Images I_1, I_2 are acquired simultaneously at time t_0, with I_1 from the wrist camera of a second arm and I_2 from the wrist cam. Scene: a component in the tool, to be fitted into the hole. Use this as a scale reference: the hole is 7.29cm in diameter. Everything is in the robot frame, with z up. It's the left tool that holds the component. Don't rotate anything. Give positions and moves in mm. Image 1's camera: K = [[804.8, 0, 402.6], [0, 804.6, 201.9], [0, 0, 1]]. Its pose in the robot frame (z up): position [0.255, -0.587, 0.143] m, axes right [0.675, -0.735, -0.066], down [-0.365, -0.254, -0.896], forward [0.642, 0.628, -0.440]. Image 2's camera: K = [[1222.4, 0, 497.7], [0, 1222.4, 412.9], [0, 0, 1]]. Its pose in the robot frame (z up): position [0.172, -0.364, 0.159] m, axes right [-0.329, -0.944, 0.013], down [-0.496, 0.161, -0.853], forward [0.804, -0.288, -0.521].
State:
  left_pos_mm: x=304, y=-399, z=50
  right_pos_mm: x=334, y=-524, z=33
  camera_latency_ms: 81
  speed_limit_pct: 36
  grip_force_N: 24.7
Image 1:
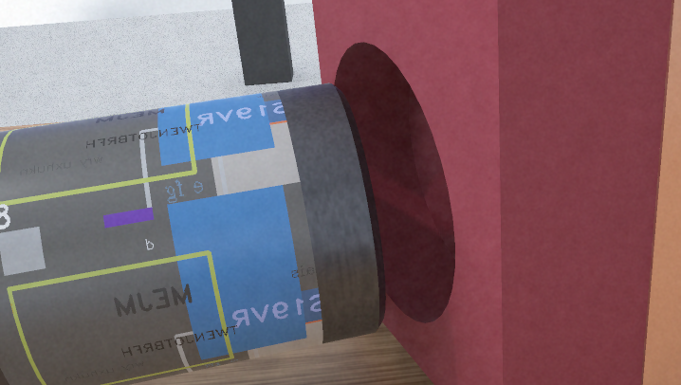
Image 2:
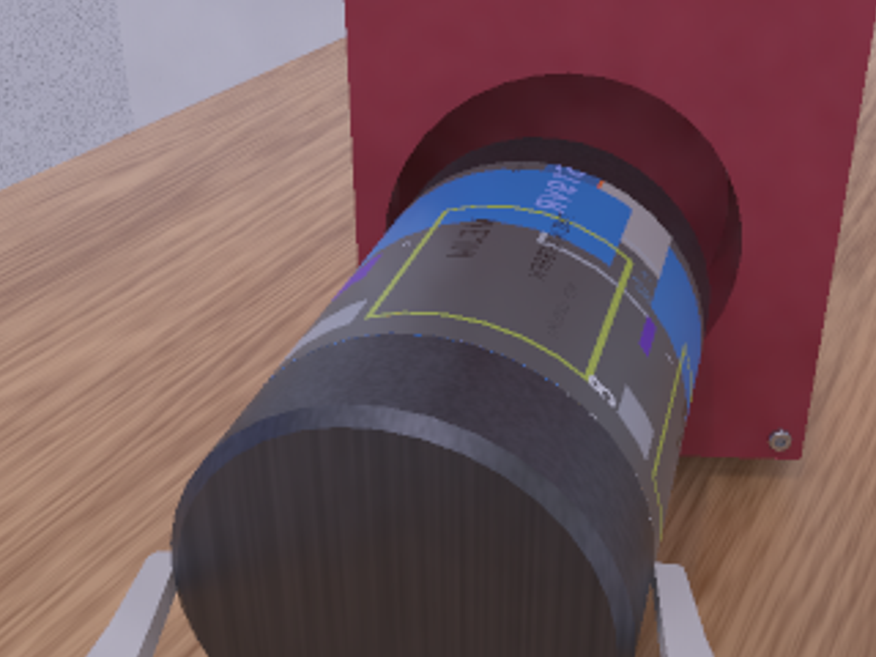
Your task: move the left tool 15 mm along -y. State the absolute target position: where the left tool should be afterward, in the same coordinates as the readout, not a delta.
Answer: x=304, y=-414, z=50
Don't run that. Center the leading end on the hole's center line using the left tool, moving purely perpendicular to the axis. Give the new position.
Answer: x=303, y=-401, z=55
